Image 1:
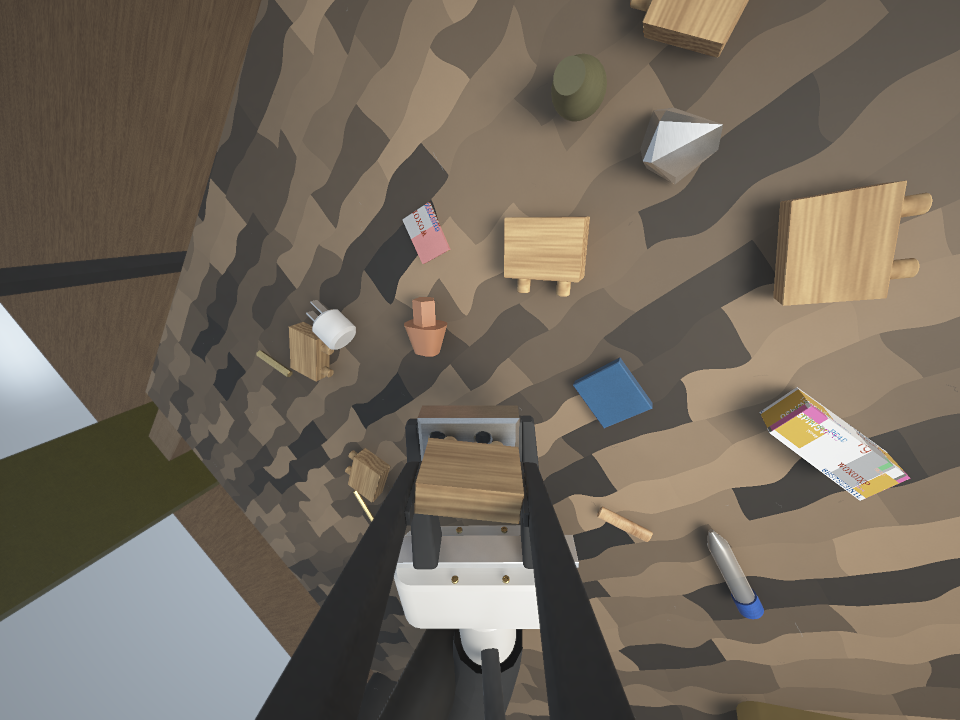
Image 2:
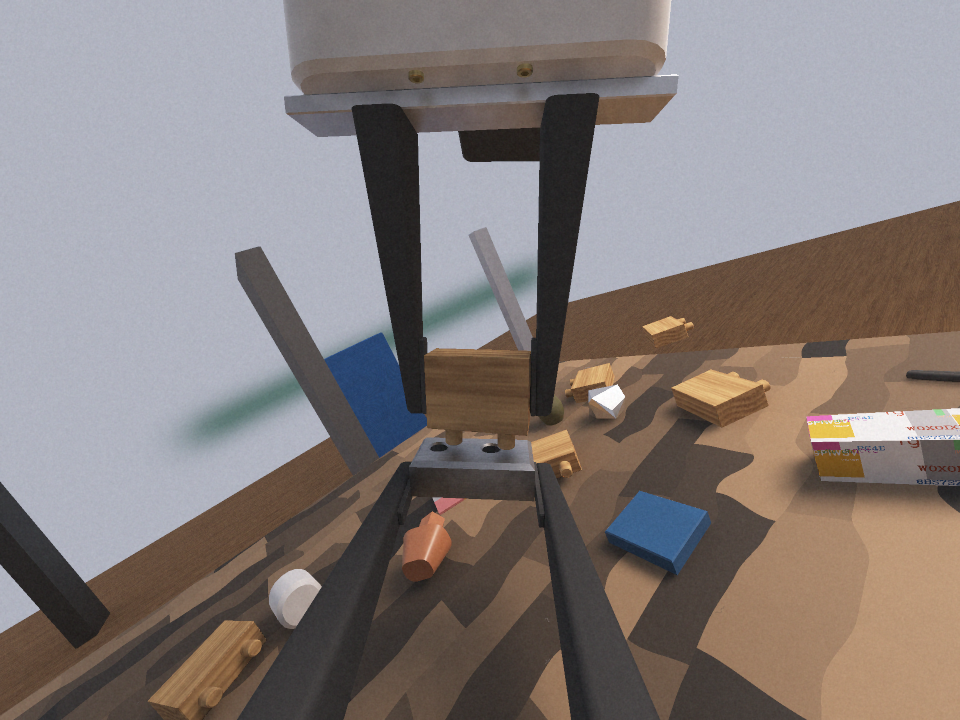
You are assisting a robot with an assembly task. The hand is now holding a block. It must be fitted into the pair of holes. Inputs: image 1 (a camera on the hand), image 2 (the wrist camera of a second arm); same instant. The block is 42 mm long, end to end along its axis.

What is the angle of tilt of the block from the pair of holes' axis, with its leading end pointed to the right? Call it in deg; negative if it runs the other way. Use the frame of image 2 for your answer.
0

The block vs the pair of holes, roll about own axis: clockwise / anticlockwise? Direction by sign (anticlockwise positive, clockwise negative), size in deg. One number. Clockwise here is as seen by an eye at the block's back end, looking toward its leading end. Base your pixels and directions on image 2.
-7

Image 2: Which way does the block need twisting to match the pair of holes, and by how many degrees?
Counterclockwise, 7°

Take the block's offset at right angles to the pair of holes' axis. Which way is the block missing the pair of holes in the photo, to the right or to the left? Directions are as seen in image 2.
It's missing it to the right.

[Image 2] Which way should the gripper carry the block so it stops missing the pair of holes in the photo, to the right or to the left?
It should carry it to the left.

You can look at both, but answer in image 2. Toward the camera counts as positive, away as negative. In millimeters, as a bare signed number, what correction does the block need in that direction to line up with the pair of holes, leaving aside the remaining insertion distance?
-2

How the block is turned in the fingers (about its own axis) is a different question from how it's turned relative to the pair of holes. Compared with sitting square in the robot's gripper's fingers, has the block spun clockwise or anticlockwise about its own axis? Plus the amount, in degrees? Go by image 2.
7° clockwise
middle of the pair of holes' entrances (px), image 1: [460, 439]
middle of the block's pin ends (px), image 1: [473, 444]
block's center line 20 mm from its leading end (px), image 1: [471, 469]
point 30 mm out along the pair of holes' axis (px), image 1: [454, 477]
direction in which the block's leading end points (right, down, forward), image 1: [0.03, -0.35, 0.93]
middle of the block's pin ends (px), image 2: [479, 444]
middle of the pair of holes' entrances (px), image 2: [464, 447]
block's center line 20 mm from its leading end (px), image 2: [479, 402]
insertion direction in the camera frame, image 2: [0.01, 0.98, 0.22]
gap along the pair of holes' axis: 2 mm
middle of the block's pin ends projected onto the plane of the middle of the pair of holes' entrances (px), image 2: [479, 449]
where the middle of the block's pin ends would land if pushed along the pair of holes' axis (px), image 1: [473, 441]

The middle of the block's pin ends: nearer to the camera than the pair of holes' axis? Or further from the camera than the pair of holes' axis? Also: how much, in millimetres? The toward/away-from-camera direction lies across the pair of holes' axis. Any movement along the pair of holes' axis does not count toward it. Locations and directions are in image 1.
1 mm further
